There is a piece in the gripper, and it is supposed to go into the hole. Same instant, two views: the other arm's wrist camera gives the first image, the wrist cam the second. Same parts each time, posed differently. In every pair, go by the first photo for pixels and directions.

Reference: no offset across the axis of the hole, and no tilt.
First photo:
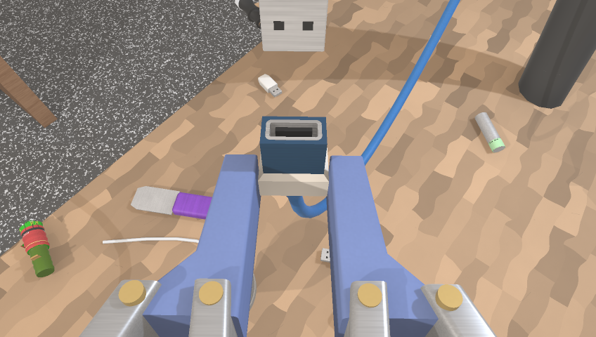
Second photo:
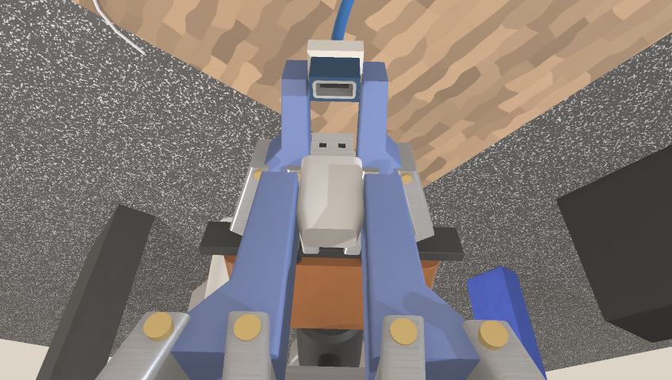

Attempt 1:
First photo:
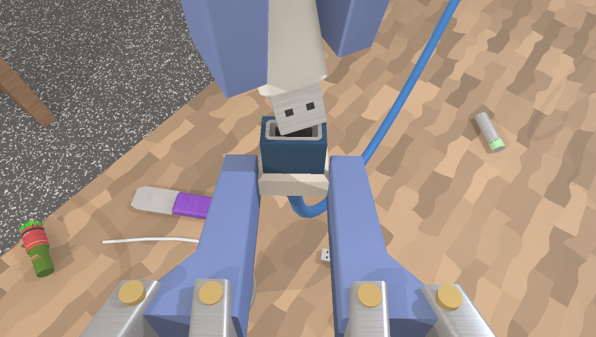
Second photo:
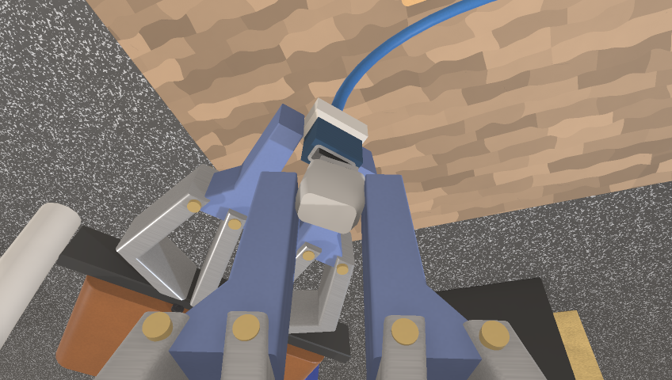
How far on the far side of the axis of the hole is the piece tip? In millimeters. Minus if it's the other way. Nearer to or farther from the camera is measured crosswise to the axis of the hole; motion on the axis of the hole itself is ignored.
0.1
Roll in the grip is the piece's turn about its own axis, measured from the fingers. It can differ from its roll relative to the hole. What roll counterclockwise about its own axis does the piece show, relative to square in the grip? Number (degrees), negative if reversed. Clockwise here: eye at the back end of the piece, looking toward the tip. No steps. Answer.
-16
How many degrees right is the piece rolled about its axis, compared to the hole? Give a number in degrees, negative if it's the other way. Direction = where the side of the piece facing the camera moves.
15

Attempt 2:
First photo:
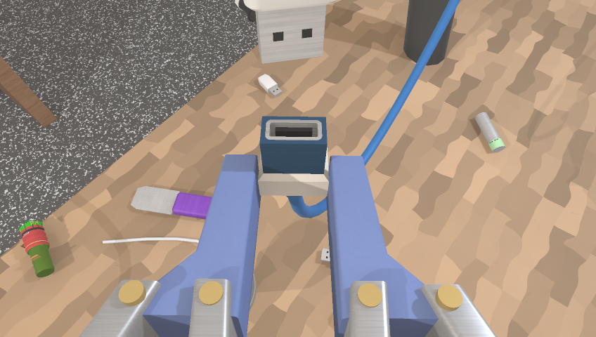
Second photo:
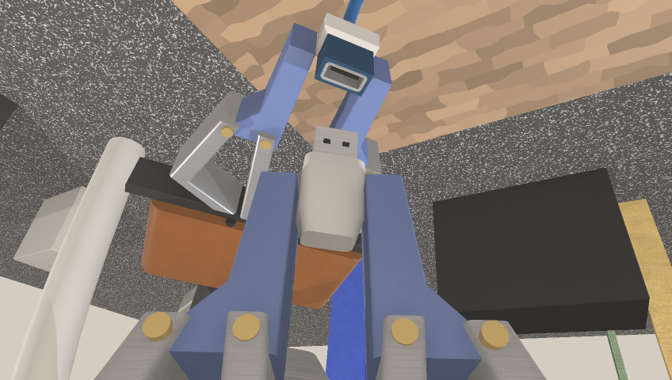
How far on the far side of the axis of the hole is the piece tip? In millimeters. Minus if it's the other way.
-1.8
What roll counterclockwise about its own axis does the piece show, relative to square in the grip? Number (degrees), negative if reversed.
-10
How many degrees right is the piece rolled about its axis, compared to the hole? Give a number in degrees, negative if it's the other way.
12

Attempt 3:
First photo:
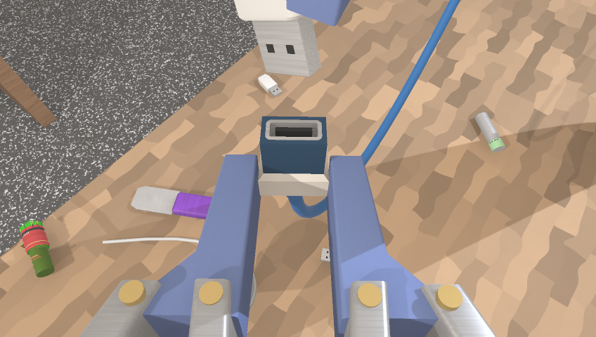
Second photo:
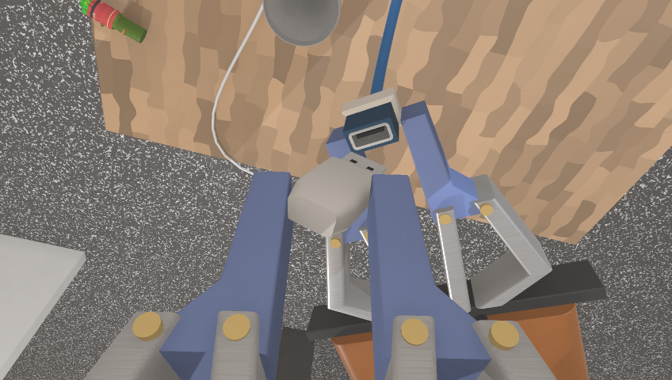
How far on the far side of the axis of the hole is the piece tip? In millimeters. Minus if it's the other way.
0.1
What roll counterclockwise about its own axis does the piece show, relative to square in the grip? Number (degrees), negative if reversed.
-14
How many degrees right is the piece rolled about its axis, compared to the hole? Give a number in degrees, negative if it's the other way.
-35

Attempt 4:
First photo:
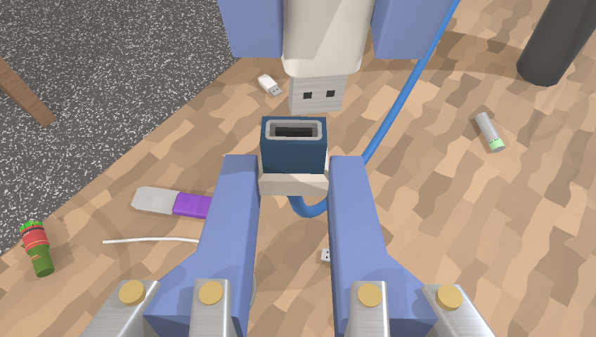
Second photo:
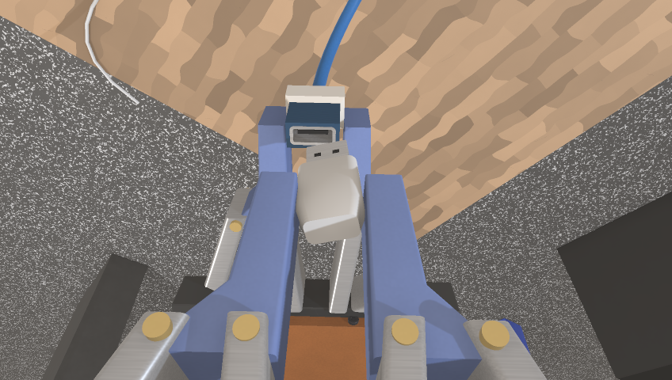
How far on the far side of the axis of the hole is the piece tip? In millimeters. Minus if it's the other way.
0.4
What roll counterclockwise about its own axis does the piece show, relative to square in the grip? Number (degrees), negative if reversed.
12
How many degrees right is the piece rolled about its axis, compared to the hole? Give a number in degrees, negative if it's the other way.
12

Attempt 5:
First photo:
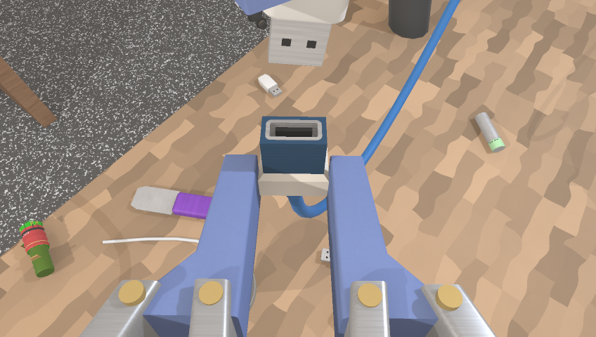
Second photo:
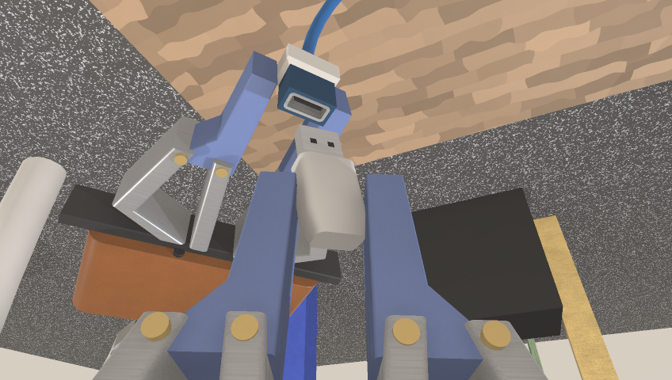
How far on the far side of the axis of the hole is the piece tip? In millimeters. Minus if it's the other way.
5.2
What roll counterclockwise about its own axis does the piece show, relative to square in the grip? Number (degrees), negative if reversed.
-25
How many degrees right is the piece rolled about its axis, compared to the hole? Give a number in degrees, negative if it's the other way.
4
